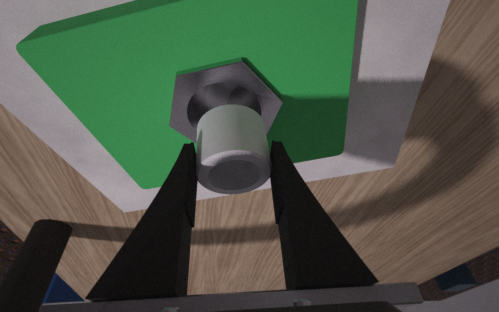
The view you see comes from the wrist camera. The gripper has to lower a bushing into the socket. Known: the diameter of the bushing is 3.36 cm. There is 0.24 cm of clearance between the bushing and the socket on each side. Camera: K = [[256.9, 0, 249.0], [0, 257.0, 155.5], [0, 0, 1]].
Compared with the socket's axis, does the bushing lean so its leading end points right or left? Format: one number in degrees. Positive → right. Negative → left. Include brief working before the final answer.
Leading end at [231, 130]
20 mm back along its center line: [233, 161]
If it were straight, that would be at [231, 159]
The difference has a component of 2.1 px right
At about 2.21 px/mm, that's 2.1 / 2.21 = 1.0 mm
Its back end leans asin(1.0 / 20) = 3° that way, so its leading end points left
=> -3
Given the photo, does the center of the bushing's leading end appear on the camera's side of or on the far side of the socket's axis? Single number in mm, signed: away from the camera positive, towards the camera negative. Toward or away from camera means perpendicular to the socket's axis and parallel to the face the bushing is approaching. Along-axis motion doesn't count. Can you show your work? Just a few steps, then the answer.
Leading end at [231, 130], socket at [224, 115]
Gap along the axis ≈ 9.1 mm
Pushed straight in, it lands at [230, 118]
Its miss has a component of 3.4 px away from the camera
Scale that way ≈ 1.51 px/mm
Offset = 3.4 / 1.51 = 2.3 mm
=> +2.3
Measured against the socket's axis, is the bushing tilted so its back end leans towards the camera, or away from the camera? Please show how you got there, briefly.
Leading end at [231, 130]
20 mm back along its center line: [233, 161]
If it were straight, that would be at [231, 159]
The difference has a component of 2.3 px away from the camera
At about 1.46 px/mm, that's 2.3 / 1.46 = 1.6 mm
Its back end leans asin(1.6 / 20) = 5° that way, so its leading end points towards the camera
=> Away
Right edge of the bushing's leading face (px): [263, 129]
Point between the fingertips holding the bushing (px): [233, 153]
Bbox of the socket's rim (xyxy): [186, 82, 261, 141]
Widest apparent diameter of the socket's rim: 74 px
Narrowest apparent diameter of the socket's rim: 59 px
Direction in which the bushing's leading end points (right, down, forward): [-0.10, -0.79, 0.61]
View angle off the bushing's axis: 46°
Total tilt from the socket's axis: 5°
